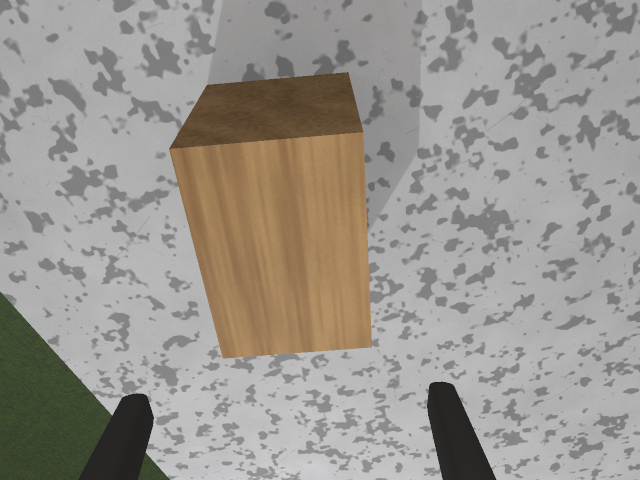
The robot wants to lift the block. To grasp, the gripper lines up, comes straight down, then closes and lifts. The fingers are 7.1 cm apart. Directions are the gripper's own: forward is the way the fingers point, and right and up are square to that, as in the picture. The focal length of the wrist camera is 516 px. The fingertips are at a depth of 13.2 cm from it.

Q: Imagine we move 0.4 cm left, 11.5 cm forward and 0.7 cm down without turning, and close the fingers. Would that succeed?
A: Yes.
